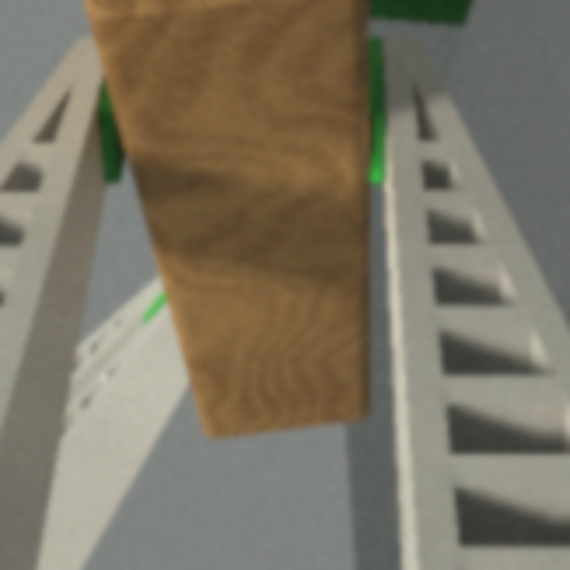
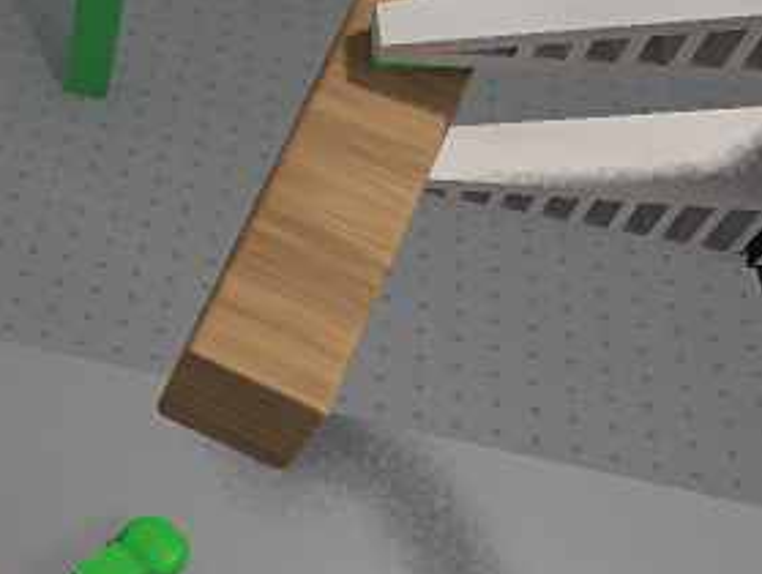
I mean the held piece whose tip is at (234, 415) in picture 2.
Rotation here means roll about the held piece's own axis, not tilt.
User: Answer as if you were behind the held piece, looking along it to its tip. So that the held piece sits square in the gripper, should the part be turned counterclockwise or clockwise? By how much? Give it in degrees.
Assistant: 7 degrees clockwise

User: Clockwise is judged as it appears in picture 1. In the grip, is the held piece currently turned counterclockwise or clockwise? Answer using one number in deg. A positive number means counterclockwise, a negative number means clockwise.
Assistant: 7

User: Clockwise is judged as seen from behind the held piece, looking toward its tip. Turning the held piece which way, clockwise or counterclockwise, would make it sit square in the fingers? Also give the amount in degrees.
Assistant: 7 degrees clockwise
